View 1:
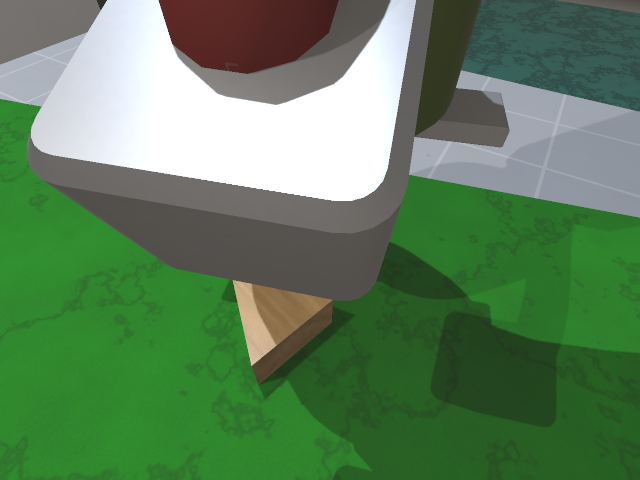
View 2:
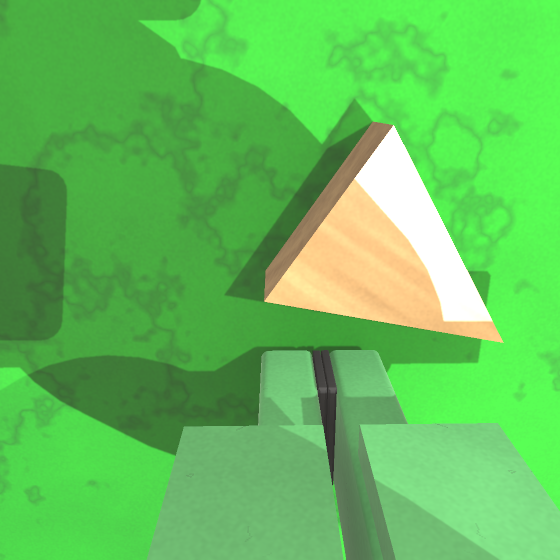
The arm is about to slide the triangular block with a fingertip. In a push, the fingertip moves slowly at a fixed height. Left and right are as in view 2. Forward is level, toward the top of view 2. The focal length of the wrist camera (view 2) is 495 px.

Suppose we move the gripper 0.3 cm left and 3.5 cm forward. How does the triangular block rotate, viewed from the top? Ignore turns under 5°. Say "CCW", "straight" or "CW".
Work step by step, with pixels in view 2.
The push goes from (319, 395) to (310, 249).
In view 2, it goes mostly up.
The center of mass is at (378, 248). Projected to the push's height, it's at (374, 243).
The push's line passes left of the center of mass.
Pushing up, left of the center of mass, turns it clockwise.
Answer: CW

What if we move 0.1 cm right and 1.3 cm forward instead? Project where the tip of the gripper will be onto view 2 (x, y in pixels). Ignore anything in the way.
(326, 345)
